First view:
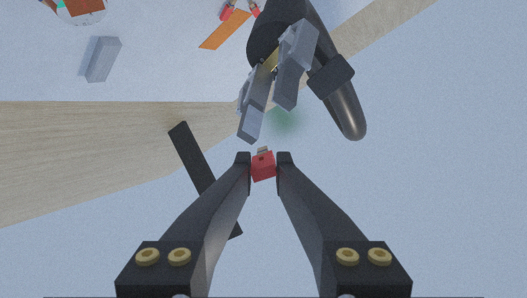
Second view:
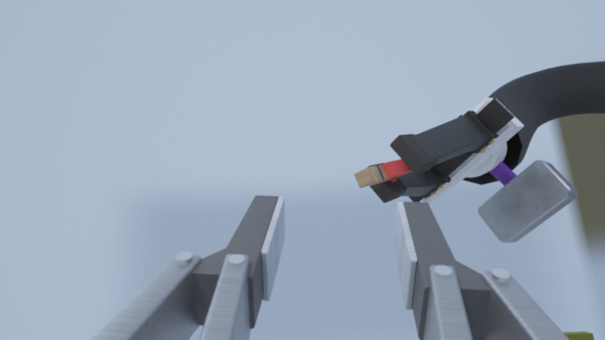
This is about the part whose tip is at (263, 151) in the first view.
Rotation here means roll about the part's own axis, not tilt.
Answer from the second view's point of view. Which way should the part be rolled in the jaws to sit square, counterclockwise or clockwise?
Counterclockwise
